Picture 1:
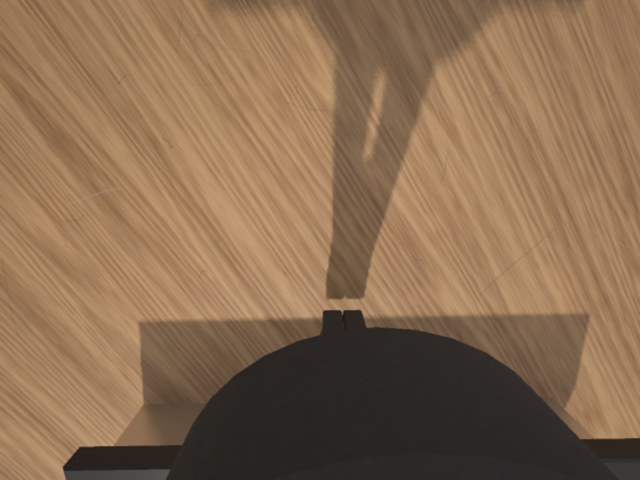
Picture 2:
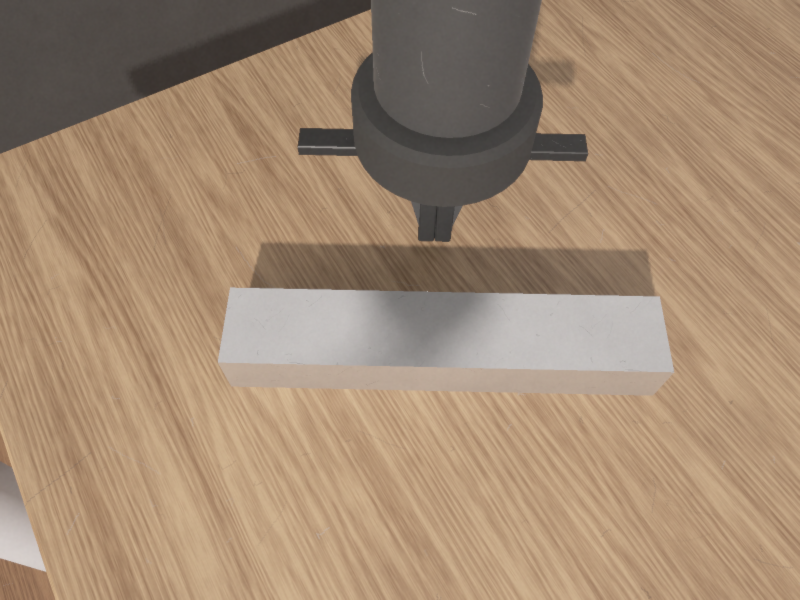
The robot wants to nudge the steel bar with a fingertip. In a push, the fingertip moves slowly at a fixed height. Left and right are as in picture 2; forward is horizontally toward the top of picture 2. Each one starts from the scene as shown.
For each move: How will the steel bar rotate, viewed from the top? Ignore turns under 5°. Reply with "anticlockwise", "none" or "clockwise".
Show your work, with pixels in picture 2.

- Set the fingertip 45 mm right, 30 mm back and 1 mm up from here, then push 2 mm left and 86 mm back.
Center of mass: [443, 342]
Path: [520, 280] to [532, 437]
Looking along the push, its line passes 42 mm left of the center of mass.
Pushing on the left turns it clockwise.
Answer: clockwise

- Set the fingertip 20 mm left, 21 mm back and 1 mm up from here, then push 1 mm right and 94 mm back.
Center of mass: [443, 342]
Path: [397, 264] to [398, 433]
Looking along the push, its line passes 22 mm right of the center of mass.
Pushing on the right turns it counterclockwise.
Answer: anticlockwise

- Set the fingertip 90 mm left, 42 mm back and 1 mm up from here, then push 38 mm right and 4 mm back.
Center of mass: [443, 342]
Path: [263, 298] to [336, 305]
Looking along the push, its line passes 19 mm left of the center of mass.
The fingertip meets that side 86° from head-on, so it slides along it, and the force ends up near the center of mass.
Answer: none
